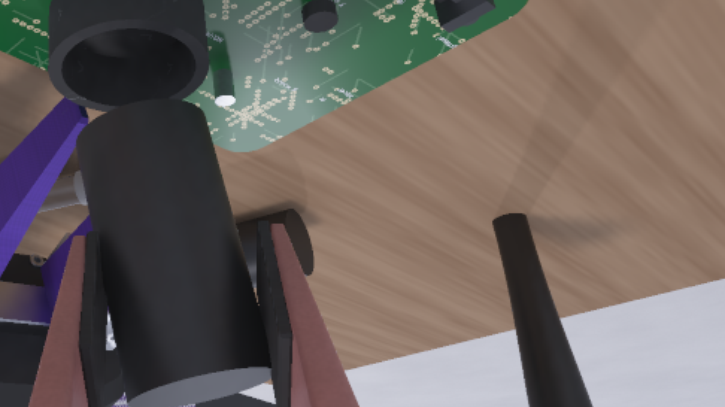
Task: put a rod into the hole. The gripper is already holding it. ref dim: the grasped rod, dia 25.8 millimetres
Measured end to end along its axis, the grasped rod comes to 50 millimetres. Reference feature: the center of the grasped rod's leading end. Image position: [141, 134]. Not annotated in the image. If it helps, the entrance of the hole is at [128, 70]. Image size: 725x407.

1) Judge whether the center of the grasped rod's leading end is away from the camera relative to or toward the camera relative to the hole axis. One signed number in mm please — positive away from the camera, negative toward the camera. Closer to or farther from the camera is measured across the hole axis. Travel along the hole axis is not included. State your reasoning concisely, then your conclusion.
Leading end at [141, 134], hole at [128, 70]
Gap along the axis ≈ 12.8 mm
Pushed straight in, it lands at [138, 79]
Its miss has a component of 9.6 px away from the camera
Scale that way ≈ 2.88 px/mm
Offset = 9.6 / 2.88 = 3.3 mm
=> +3.3

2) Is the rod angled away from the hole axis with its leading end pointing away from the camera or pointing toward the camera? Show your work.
If it were straight, the rod would be seen about 59° from end-on
It's seen about 63° from end-on
Its back end leans 63 - 59 = 4° away from the camera, so its leading end points toward the camera
=> toward

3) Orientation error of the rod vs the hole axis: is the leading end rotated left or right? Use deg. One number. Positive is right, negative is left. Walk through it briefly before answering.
Leading end at [141, 134]
30 mm back along its center line: [175, 279]
If it were straight, that would be at [147, 279]
The difference has a component of 28.2 px right
At about 5.63 px/mm, that's 28.2 / 5.63 = 5.0 mm
Its back end leans asin(5.0 / 30) = 10° that way, so its leading end points left
=> -10

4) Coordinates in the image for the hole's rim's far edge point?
[130, 106]
